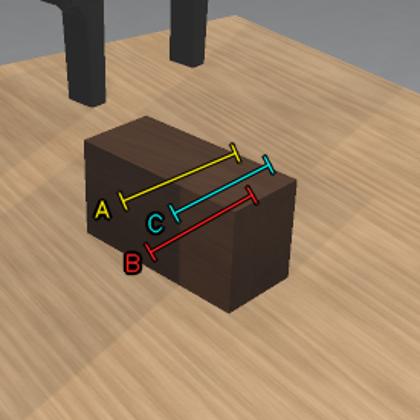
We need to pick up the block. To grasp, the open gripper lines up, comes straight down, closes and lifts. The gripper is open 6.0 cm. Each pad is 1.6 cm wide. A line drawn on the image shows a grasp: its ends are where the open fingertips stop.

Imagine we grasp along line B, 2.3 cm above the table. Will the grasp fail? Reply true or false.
false
